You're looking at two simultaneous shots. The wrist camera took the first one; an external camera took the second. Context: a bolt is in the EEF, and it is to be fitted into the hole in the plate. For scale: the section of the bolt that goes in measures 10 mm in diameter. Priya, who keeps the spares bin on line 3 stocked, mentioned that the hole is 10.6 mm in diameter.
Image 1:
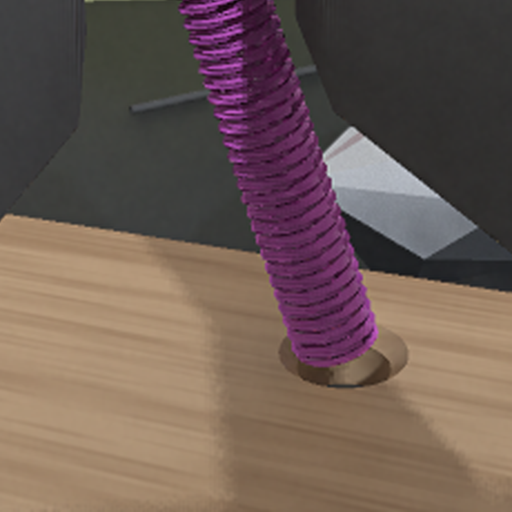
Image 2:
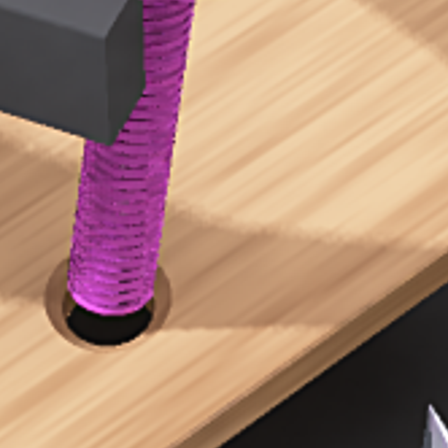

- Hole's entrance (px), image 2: (108, 297)
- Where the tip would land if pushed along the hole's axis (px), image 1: (337, 352)
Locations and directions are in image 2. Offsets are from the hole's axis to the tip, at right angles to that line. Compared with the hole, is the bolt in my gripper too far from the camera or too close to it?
It's too far from the camera.
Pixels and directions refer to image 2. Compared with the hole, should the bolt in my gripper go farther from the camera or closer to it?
It should go closer to the camera.
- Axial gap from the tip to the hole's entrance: 0.13 cm
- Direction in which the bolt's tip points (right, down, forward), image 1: [0.31, 0.91, 0.26]
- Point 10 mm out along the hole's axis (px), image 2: (105, 249)
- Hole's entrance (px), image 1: (343, 352)
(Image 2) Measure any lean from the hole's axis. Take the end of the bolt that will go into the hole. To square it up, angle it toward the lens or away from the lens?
Away from the lens
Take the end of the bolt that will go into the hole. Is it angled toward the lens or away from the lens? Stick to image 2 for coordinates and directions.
Toward the lens
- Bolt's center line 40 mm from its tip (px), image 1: (230, 17)
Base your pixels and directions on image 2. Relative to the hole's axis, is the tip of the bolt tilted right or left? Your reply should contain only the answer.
Left
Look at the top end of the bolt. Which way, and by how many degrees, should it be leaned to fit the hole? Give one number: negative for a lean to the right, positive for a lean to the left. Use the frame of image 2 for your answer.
+8°
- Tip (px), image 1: (336, 342)
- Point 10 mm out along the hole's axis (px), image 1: (341, 271)
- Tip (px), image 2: (109, 286)
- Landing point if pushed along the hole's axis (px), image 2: (110, 292)
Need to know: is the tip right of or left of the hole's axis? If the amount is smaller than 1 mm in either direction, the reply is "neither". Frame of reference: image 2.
neither
